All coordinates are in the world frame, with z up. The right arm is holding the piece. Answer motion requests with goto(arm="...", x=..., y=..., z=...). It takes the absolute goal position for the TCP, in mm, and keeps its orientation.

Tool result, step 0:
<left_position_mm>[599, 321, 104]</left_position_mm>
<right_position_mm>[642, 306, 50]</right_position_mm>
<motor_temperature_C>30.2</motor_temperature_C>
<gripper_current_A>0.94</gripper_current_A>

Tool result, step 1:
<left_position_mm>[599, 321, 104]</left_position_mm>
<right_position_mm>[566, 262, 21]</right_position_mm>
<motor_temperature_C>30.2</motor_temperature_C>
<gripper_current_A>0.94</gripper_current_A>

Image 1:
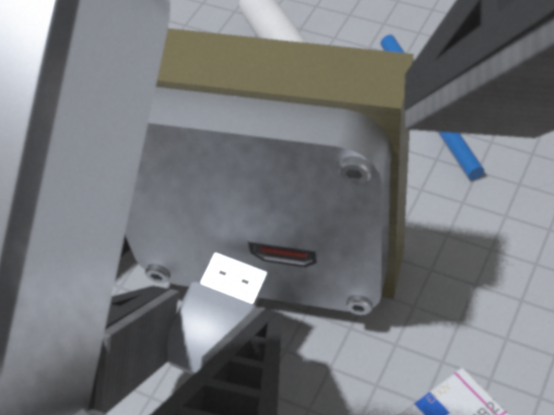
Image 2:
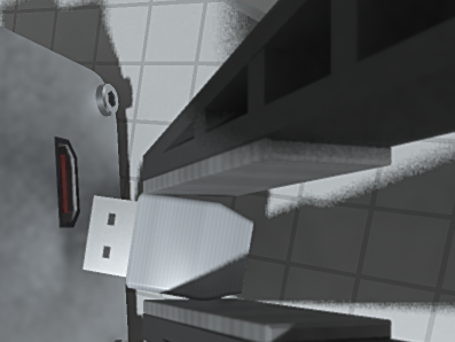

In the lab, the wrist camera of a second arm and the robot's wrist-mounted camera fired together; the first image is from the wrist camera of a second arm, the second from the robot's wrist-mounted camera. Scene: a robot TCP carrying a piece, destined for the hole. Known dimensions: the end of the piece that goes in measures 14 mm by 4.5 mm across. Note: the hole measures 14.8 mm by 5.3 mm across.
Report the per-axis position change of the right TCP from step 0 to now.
[-76, -44, -29]
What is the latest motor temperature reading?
30.2 C
